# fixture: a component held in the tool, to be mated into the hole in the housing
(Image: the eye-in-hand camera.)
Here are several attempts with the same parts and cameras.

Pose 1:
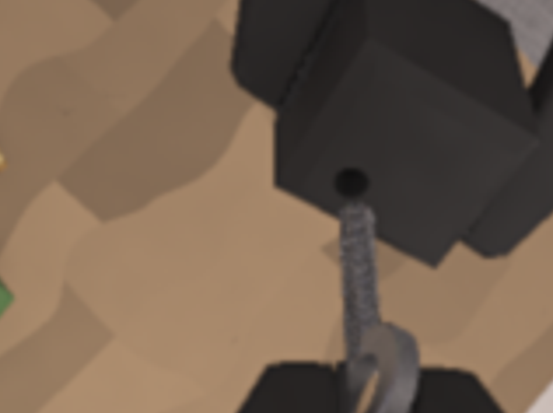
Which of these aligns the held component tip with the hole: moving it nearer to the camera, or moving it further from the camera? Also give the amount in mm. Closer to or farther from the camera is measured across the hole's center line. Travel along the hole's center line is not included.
Further, 2.0 mm
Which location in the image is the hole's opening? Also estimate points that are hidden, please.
[351, 183]
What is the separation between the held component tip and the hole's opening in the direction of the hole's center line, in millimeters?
10.2 mm

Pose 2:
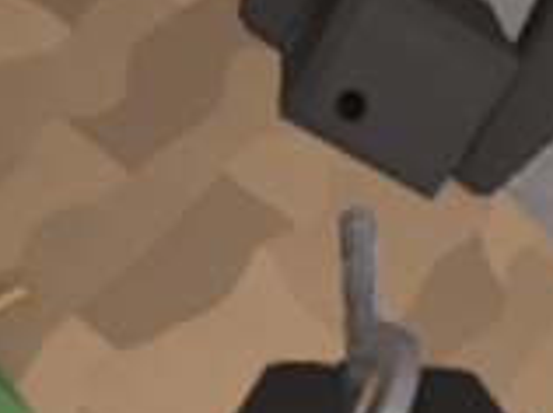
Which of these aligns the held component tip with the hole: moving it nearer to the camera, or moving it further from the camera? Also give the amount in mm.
Nearer, 3.2 mm
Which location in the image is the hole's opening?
[351, 106]
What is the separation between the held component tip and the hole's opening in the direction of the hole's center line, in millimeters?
28.8 mm
